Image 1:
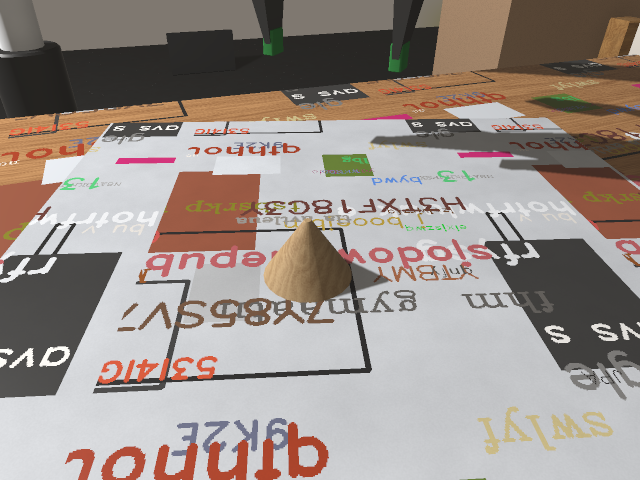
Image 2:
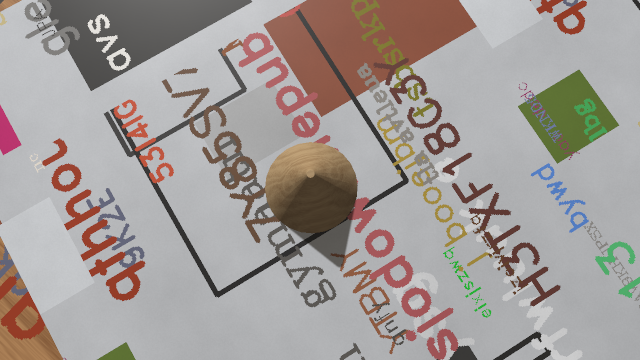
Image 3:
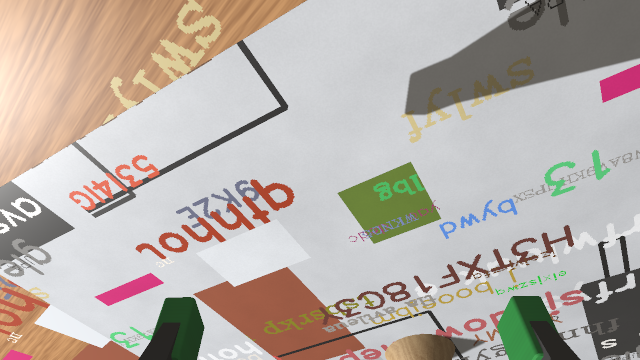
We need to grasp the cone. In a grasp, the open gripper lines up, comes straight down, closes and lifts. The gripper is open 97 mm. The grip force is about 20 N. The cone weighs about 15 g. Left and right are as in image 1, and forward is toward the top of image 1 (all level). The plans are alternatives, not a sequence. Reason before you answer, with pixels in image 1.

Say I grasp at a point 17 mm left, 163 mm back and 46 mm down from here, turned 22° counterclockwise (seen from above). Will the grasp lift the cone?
Open fingertips: (218, 215) and (393, 222)
Their height above the table: 29 mm
Way in: clear.
The fingers overlap it by 3 mm from their tips.
They meet a corner or a slope.
That's too steep for friction to hold.
Answer: No.

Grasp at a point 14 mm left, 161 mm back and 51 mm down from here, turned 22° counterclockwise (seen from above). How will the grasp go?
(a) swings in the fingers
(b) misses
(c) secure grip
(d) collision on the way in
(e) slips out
Open fingertips: (226, 222) and (398, 230)
Their height above the table: 23 mm
Way in: clear.
The fingers overlap it by 5 mm from their tips.
They meet a corner or a slope.
That's too steep for friction to hold.
Answer: e

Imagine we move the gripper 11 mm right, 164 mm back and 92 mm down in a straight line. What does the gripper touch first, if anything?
Path of the gripper's tip: (332, 60) to (351, 285)
Height above the table: 74 mm to -17 mm
After 152 mm, a finger hits the table at (419, 260).
Answer: The table
